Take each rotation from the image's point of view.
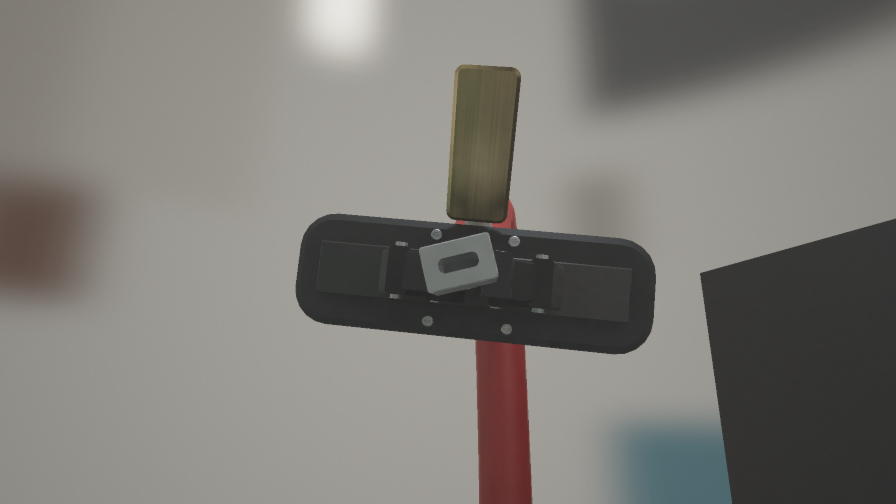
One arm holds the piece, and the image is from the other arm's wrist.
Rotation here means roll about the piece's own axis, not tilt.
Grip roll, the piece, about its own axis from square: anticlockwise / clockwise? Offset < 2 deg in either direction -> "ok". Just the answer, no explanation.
Anticlockwise
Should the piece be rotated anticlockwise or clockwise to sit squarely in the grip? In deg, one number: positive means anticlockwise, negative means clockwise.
-19
